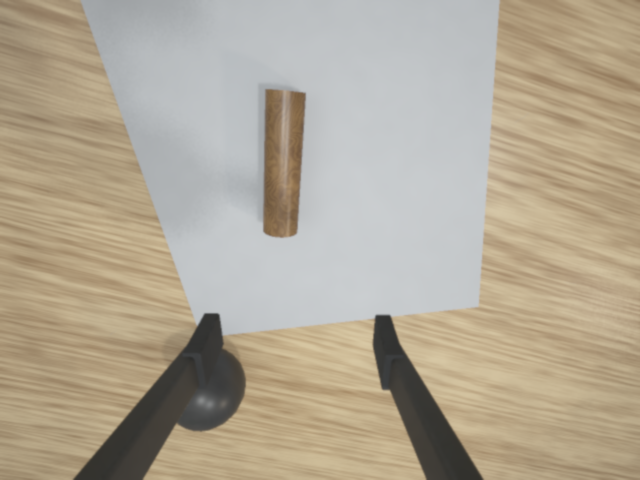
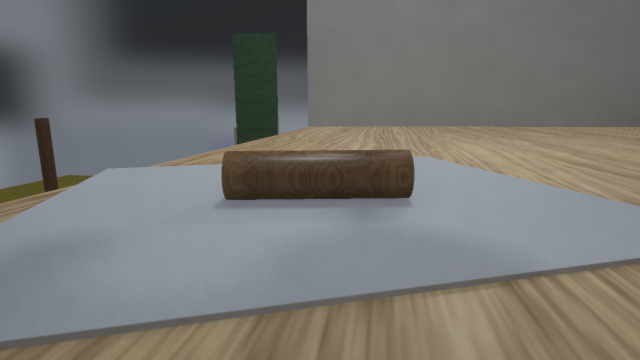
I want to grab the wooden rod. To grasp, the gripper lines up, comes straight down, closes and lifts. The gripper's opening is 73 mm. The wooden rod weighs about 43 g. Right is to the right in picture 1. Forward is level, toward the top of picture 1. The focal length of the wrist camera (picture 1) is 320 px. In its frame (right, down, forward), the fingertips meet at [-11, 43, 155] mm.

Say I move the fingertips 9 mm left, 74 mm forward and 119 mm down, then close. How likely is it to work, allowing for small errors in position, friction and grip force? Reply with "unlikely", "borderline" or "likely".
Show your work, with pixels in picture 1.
Open fingertips: [243, 141] and [342, 142]
Their height above the table: 22 mm
Way in: clear.
The fingers overlap it by 7 mm from their tips.
They meet a corner or a slope.
That's too steep for friction to hold.
Answer: unlikely
